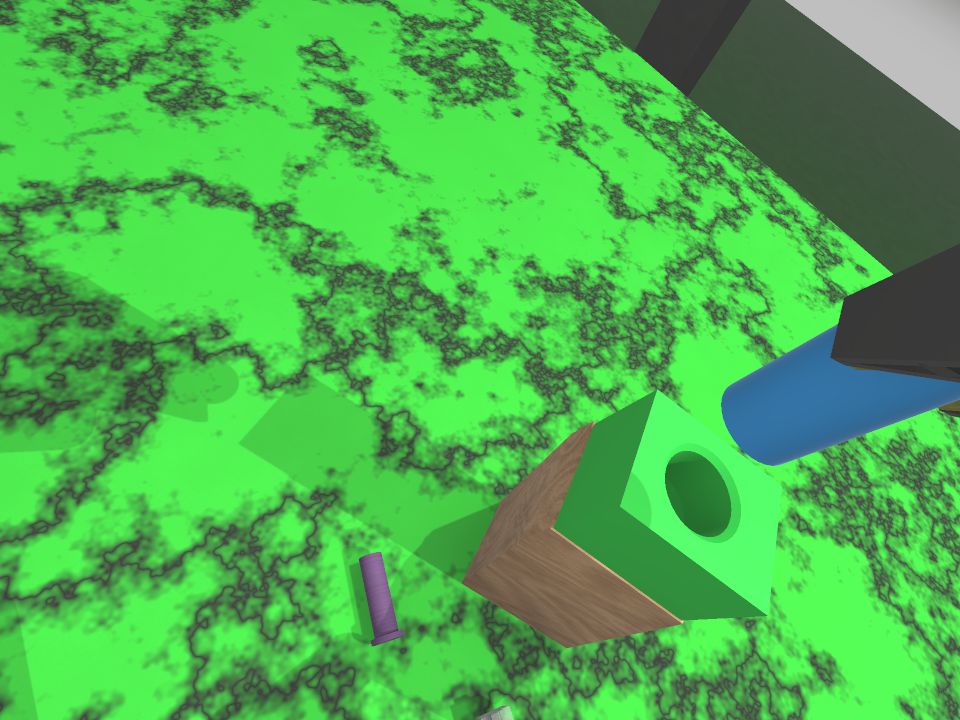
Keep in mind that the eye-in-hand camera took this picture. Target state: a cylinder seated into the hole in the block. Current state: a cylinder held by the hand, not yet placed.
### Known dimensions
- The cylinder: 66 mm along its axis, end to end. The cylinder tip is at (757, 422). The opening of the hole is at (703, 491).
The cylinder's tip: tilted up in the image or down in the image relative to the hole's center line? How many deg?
2° down

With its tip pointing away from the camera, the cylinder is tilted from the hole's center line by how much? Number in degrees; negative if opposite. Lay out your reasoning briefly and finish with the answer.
If it were straight, the cylinder would be seen about 57° from end-on
It's seen about 53° from end-on
Its back end leans 57 - 53 = 4° closer to the camera, so its tip points farther from the camera
Answer: 4

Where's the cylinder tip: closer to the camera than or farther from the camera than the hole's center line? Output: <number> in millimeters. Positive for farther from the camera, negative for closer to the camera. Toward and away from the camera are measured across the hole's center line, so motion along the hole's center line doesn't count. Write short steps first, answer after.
Tip at (757, 422), hole at (703, 491)
Gap along the axis ≈ 33.8 mm
Pushed straight in, it lands at (645, 466)
Its miss has a component of 43.3 px closer to the camera
Scale that way ≈ 2.68 px/mm
Offset = 43.3 / 2.68 = 16.2 mm
Answer: -16.2
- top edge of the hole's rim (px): (684, 449)
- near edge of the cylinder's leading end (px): (728, 431)
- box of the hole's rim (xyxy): [669, 449, 736, 535]
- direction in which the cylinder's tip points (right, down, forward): [-0.35, 0.46, 0.82]
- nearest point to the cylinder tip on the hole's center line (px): (824, 454)
